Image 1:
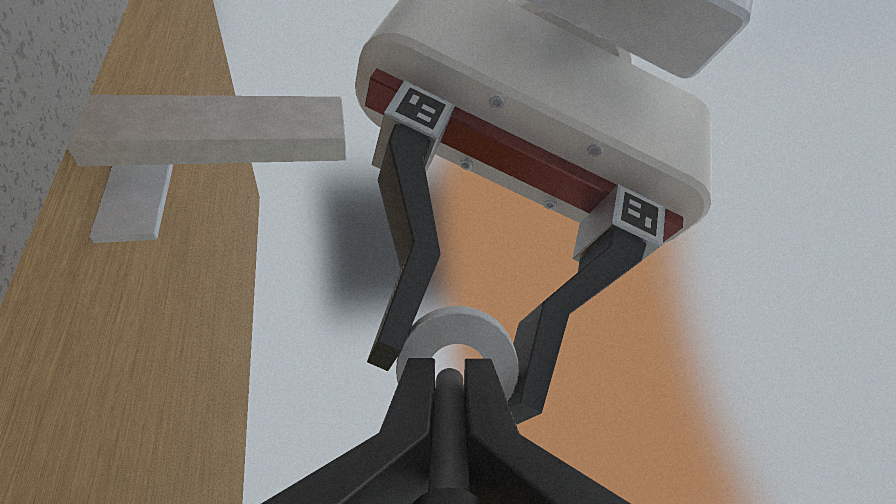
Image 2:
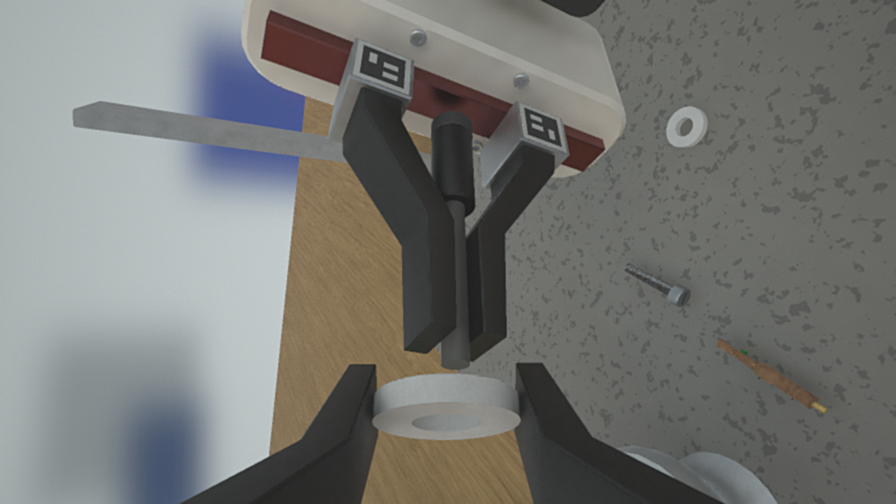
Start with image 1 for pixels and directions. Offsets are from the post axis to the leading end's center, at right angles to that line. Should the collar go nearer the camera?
Yes
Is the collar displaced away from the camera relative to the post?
Yes
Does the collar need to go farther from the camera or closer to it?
Closer to the camera, by 0.9 mm.
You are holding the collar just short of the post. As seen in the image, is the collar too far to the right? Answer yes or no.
Yes
